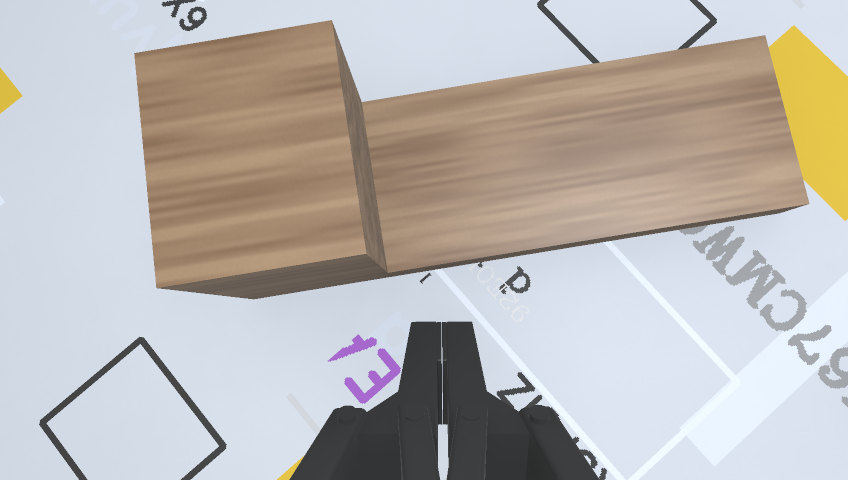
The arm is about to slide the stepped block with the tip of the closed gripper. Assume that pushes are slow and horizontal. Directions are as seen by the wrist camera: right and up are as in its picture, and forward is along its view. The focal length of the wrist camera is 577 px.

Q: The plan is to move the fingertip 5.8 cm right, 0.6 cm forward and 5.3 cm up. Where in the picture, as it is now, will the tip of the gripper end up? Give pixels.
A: (631, 175)

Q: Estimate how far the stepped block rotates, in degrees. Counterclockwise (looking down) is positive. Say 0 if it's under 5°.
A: 16

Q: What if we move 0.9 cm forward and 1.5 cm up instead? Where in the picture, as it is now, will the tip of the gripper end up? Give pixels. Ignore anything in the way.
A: (441, 297)
